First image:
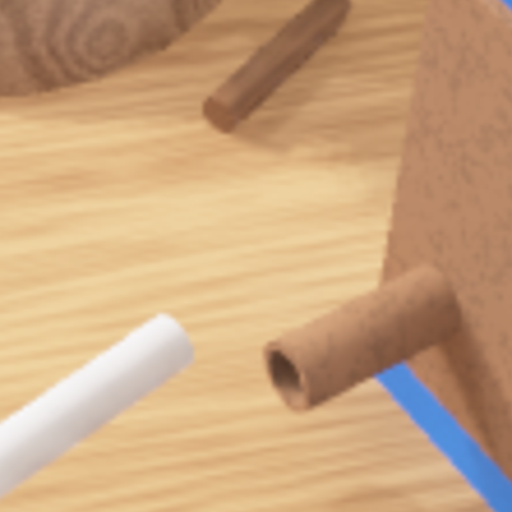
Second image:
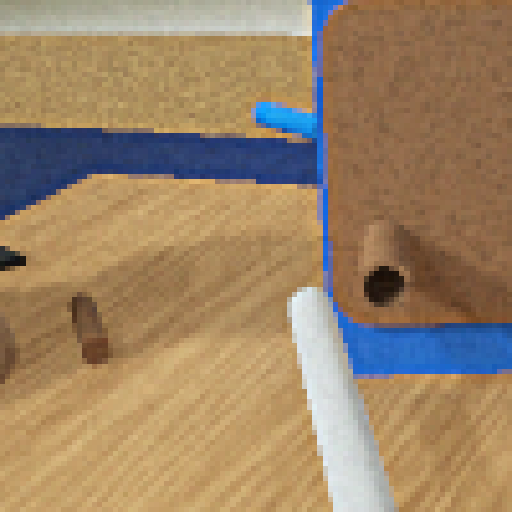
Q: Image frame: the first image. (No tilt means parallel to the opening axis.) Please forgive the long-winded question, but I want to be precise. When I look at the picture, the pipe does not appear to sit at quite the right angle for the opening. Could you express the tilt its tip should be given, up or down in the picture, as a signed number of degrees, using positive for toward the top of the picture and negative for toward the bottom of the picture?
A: -8°
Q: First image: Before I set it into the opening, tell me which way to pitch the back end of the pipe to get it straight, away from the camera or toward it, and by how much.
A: Away from the camera by 6°
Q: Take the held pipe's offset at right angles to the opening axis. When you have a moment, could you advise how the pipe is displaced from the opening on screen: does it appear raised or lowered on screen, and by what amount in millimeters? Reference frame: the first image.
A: Raised, 12.1 mm
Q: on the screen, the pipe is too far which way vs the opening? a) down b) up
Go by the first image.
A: b
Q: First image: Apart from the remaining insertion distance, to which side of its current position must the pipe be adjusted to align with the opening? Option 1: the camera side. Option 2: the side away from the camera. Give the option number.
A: 1
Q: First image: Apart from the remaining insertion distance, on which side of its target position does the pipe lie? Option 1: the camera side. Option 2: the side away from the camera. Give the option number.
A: 2
